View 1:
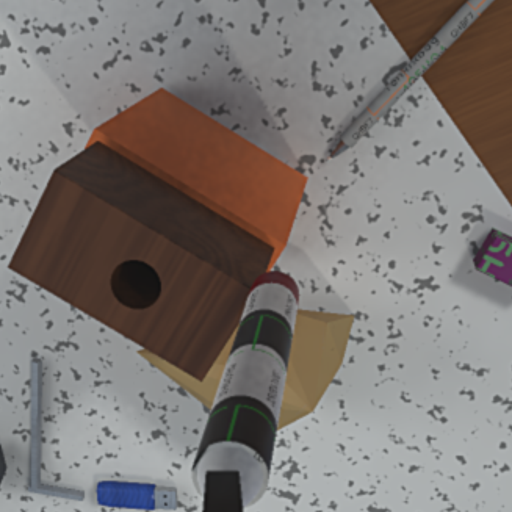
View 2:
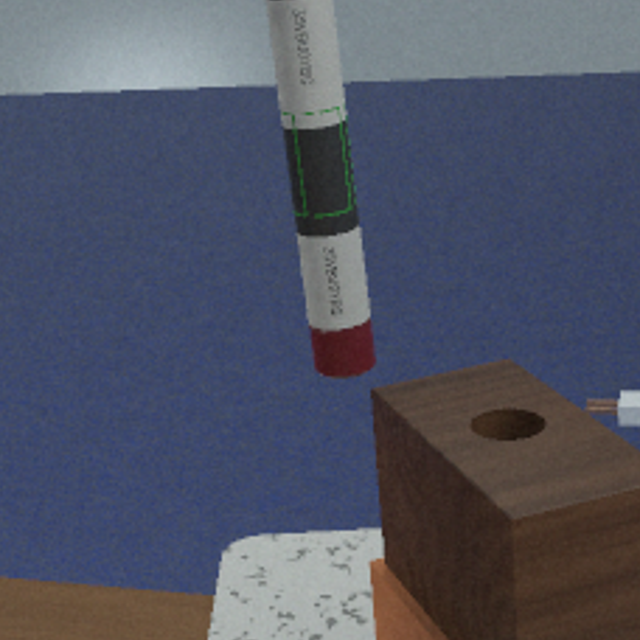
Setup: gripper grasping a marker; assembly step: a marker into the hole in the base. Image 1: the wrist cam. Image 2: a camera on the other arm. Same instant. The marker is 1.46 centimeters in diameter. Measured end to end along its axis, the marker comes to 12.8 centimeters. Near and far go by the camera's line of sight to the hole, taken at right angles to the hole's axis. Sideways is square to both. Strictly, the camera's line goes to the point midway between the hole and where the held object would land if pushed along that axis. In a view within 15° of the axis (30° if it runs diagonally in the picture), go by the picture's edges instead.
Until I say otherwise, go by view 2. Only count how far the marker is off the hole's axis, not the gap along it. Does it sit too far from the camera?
Yes.

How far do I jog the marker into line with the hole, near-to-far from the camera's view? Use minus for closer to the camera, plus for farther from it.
-25.8 mm

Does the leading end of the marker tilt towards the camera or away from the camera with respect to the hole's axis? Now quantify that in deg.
away, 0.3°

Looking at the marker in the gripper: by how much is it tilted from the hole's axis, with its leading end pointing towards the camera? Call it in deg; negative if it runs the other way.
-0.3

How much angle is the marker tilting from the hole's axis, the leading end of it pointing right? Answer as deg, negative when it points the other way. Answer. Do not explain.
2.2

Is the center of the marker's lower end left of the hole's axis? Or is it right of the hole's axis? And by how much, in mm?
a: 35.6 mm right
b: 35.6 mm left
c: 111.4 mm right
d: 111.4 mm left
b

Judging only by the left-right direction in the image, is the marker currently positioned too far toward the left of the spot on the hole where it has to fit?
Yes
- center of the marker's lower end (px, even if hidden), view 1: [275, 293]
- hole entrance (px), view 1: [135, 284]
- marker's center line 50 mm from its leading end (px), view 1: [259, 356]
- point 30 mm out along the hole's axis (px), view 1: [109, 320]
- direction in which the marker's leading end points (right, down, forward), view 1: [0.13, -0.39, 0.91]
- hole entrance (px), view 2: [507, 424]
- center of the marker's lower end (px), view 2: [345, 368]
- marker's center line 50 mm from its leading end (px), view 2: [319, 164]
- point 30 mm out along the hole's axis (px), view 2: [501, 295]
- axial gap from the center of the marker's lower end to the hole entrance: 4.8 mm
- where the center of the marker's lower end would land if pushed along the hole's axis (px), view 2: [347, 386]
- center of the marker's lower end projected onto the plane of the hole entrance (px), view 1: [276, 288]
